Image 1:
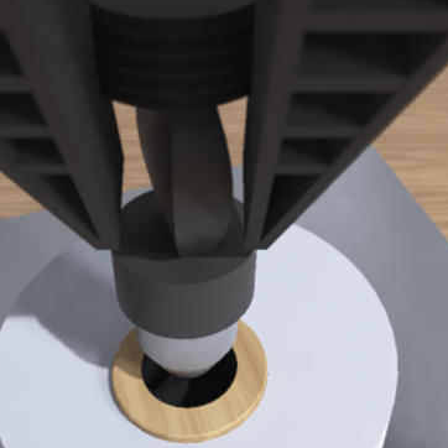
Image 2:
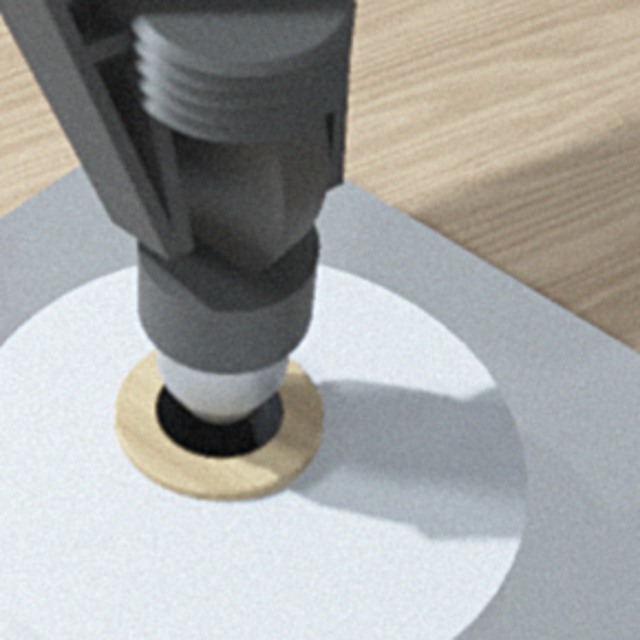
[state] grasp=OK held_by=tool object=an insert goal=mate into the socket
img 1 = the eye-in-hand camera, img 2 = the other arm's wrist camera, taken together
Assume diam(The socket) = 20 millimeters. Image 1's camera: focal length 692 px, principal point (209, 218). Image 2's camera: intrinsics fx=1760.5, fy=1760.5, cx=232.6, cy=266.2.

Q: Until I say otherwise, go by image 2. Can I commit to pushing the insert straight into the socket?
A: Not yet. Tilt the insert's top 4° away from the viewer, pivoting on its lower end. Then slide it straight in.
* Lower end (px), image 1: (187, 355)
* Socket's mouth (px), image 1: (189, 365)
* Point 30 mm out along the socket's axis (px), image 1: (178, 267)
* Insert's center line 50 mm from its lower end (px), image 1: (181, 154)
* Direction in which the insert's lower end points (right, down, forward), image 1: [0.00, 0.75, 0.66]
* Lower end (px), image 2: (220, 393)
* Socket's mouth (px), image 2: (219, 409)
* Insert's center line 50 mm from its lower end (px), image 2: (232, 159)
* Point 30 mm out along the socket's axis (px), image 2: (228, 270)
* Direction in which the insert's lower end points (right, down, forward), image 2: [-0.04, 0.67, 0.75]
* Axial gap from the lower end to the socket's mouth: 3.6 mm
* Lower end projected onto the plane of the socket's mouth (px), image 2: (219, 408)
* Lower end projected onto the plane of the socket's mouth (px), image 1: (188, 365)
